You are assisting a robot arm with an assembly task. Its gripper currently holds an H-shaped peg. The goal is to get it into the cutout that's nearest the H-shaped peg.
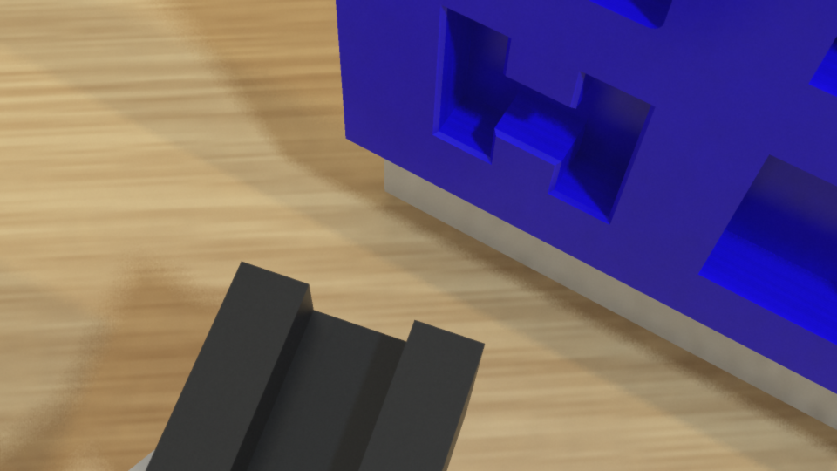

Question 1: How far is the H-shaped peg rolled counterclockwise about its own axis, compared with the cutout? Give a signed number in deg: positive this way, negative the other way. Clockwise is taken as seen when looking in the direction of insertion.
-2
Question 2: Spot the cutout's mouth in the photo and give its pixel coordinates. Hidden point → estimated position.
(531, 122)
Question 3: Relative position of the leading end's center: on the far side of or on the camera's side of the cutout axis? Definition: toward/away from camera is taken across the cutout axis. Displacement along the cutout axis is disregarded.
Camera's side
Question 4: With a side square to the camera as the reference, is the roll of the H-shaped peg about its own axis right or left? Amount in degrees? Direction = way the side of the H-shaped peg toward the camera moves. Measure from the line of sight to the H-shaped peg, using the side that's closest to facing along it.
Left, 8 degrees
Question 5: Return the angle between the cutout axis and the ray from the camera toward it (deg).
57 degrees
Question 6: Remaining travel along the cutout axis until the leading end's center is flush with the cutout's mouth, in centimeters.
5.9 cm
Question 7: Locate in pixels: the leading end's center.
(363, 343)
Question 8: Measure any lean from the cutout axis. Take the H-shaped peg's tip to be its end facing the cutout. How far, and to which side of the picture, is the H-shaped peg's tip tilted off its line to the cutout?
12° to the left
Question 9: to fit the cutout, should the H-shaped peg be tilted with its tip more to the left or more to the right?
right
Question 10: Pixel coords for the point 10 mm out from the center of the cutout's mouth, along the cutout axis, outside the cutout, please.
(507, 158)
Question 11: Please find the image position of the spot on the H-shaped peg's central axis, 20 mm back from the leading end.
(321, 451)
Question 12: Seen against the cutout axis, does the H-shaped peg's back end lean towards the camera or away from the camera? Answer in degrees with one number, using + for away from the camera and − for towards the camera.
0
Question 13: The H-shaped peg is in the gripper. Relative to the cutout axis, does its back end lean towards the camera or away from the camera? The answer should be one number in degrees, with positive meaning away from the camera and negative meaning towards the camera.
0
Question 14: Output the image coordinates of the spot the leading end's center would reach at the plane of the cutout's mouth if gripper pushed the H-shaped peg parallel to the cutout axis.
(523, 103)
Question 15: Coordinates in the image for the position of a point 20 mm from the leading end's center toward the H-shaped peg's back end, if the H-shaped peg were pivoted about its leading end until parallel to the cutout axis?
(299, 439)
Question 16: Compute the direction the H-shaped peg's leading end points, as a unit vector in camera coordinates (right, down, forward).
[0.33, -0.86, 0.40]
